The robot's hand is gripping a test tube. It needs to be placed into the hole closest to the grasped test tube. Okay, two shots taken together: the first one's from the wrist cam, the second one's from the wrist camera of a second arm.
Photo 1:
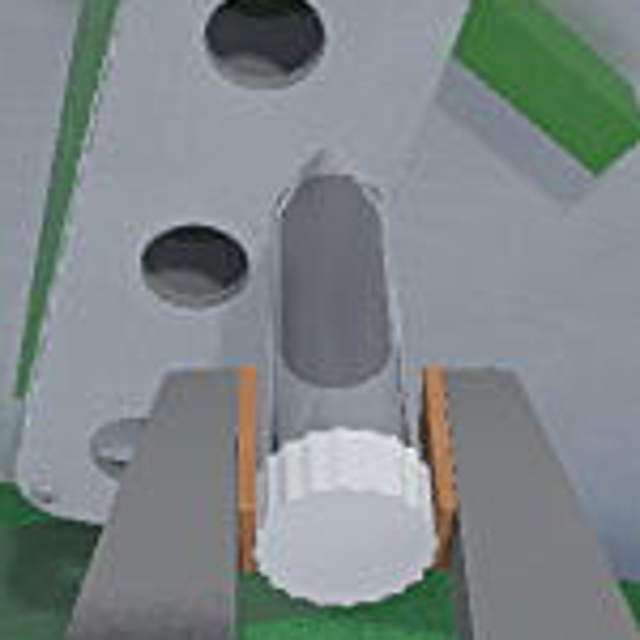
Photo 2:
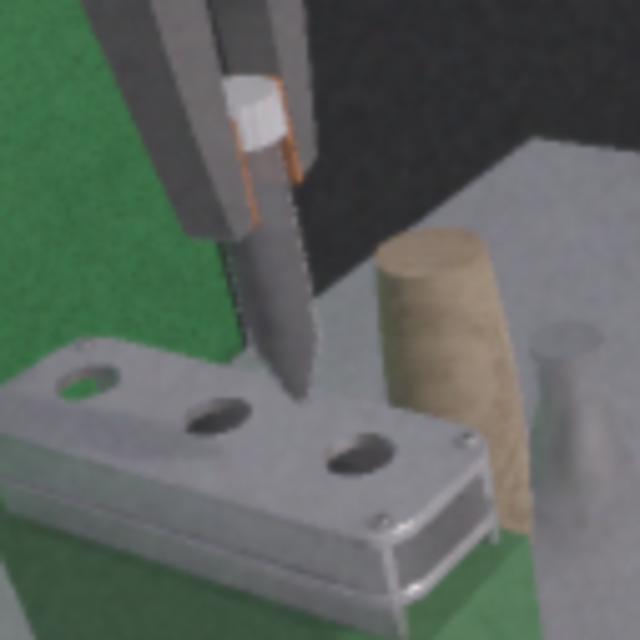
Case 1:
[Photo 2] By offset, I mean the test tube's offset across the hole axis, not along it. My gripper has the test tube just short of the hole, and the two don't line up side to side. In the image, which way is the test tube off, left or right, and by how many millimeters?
Left, 8.7 mm
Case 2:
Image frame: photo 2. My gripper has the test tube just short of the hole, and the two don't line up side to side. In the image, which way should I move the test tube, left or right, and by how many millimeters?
Right, 8.7 mm
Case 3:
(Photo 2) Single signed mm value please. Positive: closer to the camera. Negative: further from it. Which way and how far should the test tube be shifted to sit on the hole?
-3.3
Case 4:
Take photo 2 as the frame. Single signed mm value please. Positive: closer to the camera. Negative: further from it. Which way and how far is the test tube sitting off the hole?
3.3
